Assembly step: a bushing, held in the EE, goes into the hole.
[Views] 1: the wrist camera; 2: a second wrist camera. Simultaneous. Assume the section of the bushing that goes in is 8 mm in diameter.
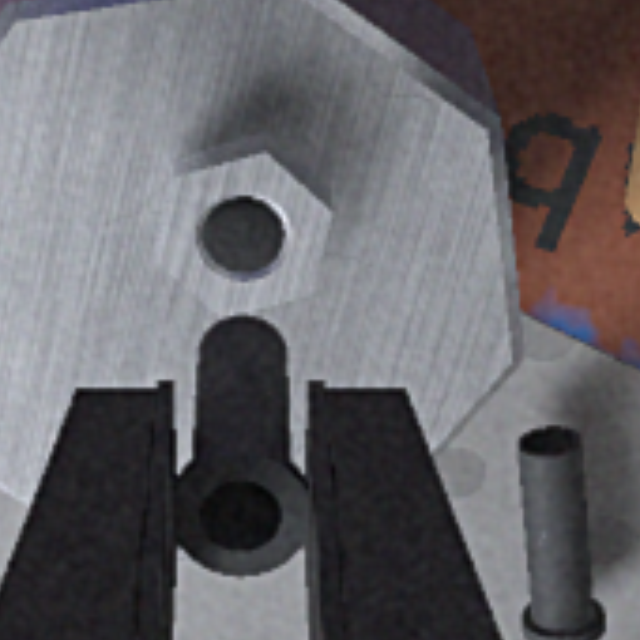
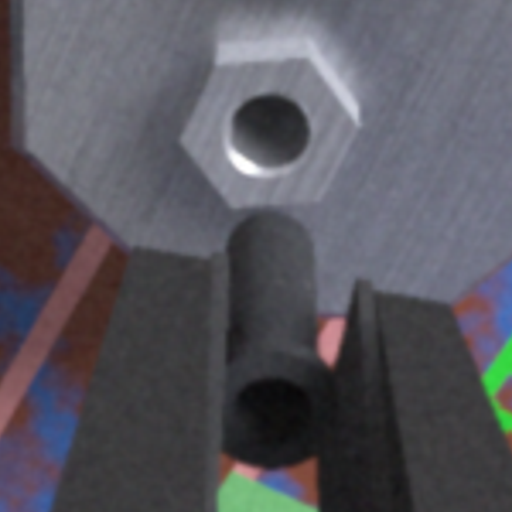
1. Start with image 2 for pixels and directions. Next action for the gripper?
It's lined up and straight, so guide it straight in.

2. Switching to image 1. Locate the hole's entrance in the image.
[243, 237]

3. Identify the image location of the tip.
[242, 356]

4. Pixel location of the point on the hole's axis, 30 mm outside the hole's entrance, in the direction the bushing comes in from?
[243, 372]

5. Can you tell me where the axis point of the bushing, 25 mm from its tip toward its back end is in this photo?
[241, 499]

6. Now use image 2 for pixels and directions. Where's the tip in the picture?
[270, 251]

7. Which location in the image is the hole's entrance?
[269, 134]

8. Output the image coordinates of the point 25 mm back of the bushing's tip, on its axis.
[271, 395]

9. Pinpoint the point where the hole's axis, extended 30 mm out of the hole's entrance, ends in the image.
[269, 268]

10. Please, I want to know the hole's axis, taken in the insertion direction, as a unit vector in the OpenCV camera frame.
[0.00, -0.46, 0.89]

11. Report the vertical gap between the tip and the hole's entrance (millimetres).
26.8 mm

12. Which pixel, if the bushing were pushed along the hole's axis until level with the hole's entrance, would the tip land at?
[269, 134]

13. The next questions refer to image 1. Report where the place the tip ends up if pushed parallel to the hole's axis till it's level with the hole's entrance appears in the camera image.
[243, 237]
